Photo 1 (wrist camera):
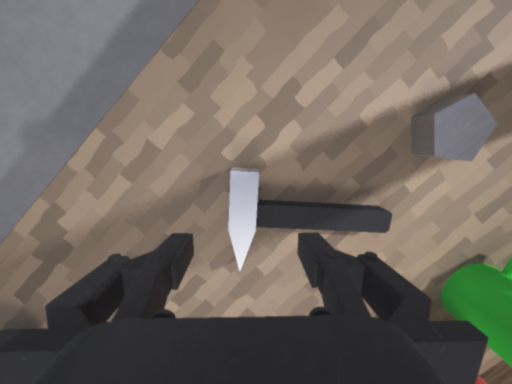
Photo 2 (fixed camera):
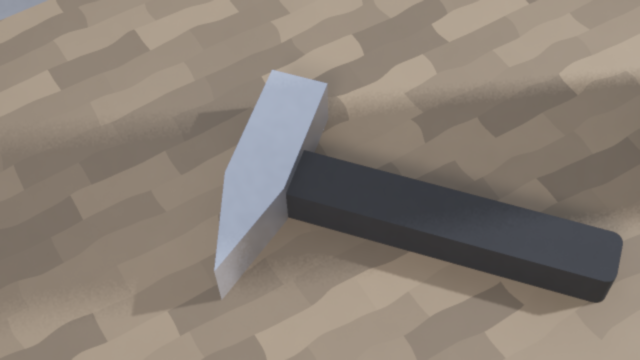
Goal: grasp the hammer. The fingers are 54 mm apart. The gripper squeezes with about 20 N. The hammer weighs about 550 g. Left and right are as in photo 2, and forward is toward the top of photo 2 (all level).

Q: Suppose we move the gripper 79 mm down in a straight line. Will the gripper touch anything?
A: No.
